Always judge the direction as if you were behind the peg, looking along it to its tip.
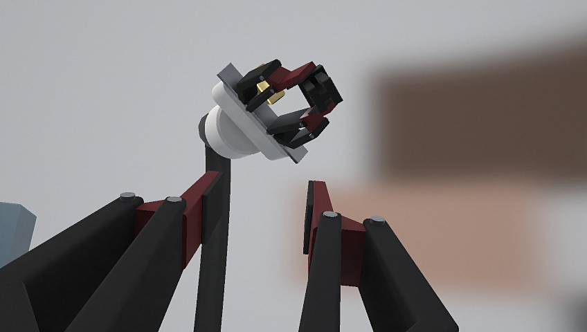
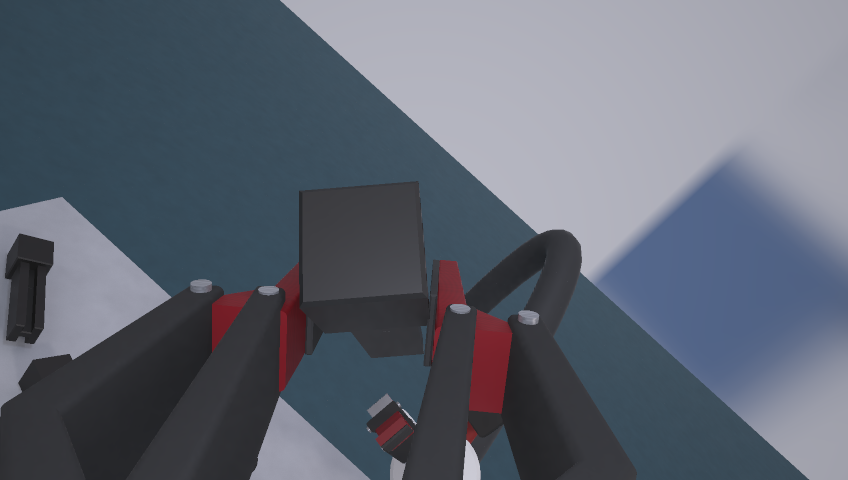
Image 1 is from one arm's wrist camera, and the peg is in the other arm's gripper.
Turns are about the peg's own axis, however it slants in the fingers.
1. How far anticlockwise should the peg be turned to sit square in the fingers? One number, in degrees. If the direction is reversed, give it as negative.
-10
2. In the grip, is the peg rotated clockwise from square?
no
